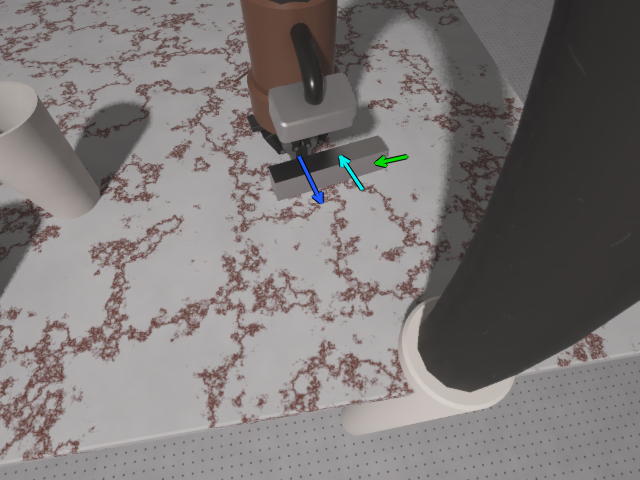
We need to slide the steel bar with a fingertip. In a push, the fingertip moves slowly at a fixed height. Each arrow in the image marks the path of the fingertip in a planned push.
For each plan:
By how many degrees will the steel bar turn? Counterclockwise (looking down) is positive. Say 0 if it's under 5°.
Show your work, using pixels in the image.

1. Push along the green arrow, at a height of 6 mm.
Center of mass: [328, 167]
Path: [406, 156] to [376, 163]
The line of the push goes through the center of mass.
That leaves almost no lever to turn it.
Answer: 0
